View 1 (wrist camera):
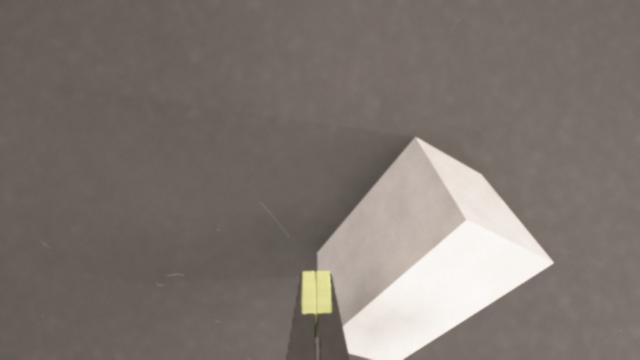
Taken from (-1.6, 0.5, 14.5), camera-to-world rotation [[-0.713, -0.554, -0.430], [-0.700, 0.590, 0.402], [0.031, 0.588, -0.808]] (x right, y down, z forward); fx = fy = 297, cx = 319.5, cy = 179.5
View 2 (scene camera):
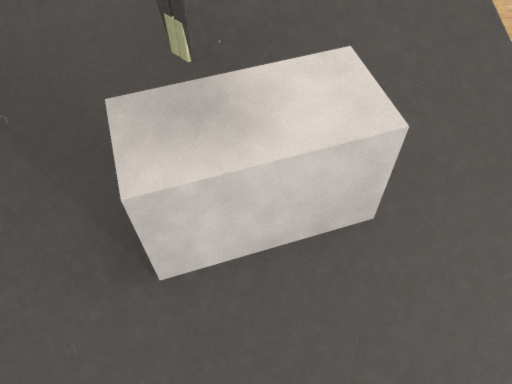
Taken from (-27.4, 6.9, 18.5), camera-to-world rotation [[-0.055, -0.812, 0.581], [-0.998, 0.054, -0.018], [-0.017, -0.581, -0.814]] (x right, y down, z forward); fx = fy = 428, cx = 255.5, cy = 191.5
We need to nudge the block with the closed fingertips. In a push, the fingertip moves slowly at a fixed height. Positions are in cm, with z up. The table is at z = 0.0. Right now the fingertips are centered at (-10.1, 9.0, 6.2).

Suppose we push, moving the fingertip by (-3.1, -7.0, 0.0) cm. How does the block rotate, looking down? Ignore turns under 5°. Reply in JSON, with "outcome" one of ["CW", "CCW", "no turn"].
{"outcome": "CW"}
